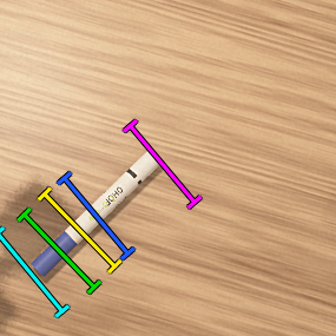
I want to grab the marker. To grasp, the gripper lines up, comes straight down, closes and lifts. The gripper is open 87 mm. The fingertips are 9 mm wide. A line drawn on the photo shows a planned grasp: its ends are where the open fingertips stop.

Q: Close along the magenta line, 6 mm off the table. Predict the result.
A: It's held firmly, and lifts cleanly.
